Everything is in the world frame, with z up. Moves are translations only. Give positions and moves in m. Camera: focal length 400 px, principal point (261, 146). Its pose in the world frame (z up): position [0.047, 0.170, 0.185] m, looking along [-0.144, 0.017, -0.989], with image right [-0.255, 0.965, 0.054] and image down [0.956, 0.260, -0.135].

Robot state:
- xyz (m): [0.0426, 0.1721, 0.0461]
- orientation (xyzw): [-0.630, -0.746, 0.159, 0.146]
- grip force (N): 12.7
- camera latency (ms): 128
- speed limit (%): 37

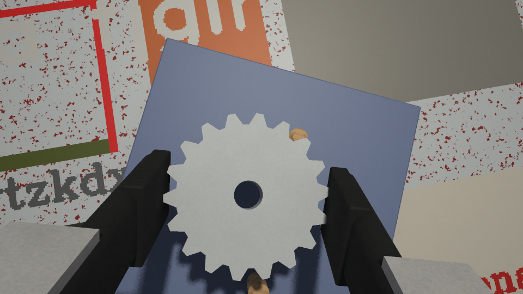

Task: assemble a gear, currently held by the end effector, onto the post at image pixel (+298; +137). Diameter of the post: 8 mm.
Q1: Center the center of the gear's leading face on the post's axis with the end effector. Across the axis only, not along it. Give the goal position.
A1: [0.0154, 0.1863, 0.0461]

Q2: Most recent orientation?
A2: [-0.630, -0.746, 0.159, 0.146]

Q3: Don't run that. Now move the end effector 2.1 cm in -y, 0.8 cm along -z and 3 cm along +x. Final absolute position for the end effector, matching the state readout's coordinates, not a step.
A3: [0.0726, 0.1511, 0.0381]
